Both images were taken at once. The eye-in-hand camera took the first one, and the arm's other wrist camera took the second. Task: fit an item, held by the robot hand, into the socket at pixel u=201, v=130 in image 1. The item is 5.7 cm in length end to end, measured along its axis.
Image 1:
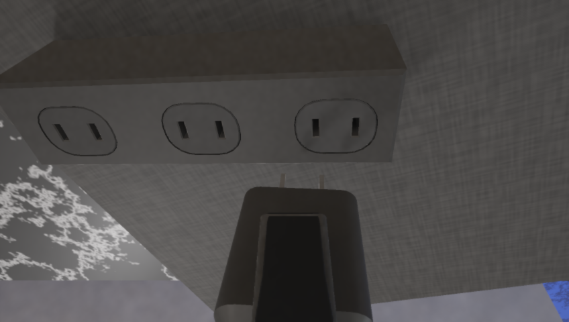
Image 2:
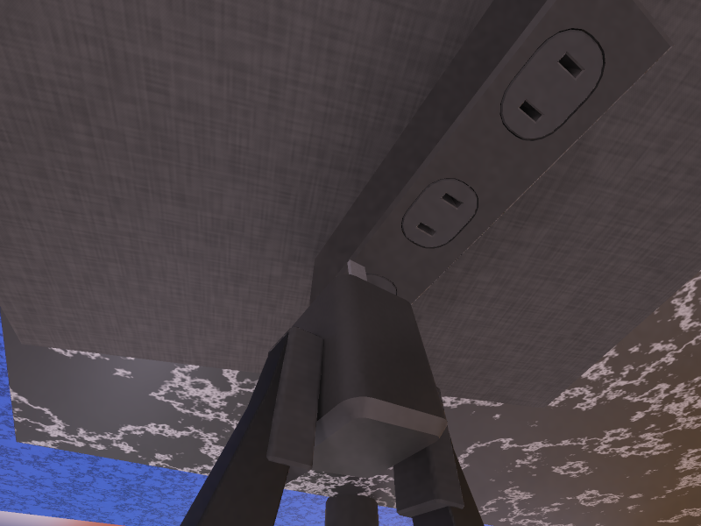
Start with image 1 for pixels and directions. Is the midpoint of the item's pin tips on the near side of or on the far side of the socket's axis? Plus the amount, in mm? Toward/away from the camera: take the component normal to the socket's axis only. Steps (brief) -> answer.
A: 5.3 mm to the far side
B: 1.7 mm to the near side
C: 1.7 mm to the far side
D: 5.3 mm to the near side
Image 1: tip at (302, 180), socket at (201, 130)
Image 2: tip at (345, 275), socket at (439, 215)
Let g be the gap along the axis, d the offset away from image 1's camera, and s the offset to the right in image 1
s ≈ 36.9 mm
In image 1 it looks 1.6 mm out along the axis: 0.63 g + 0.75 d - 0.19 s = 1.6
In image 2 it looks 4.3 mm out along the axis: 0.54 g - 0.83 d + 0.13 s = 4.3
Solving: g = 7.3 mm, d = 5.3 mm
Answer: A
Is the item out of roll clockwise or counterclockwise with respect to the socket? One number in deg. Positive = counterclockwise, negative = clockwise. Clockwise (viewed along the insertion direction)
-3
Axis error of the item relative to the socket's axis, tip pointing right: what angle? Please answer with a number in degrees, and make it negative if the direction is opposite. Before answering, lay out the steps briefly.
Tip at (302, 180)
10 mm back along its center line: (301, 200)
If it were straight, that would be at (301, 202)
The difference has a component of 0.7 px left
At about 3.12 px/mm, that's 0.7 / 3.12 = 0.2 mm
Its back end leans asin(0.2 / 10) = 1° that way, so its tip points right
Answer: +1
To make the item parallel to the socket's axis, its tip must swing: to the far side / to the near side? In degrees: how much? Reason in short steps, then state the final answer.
If it were straight, the item would be seen about 44° from end-on
It's seen about 39° from end-on
Its back end leans 44 - 39 = 5° to the near side, so its tip points to the far side
Answer: near side, 5 degrees
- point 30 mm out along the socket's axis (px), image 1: (172, 194)
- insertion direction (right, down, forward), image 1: [0.08, -0.64, 0.76]
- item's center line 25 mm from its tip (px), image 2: (351, 332)
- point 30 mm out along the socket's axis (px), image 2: (466, 271)
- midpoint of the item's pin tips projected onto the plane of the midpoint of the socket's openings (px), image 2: (345, 263)
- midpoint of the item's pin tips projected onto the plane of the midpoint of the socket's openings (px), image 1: (303, 166)
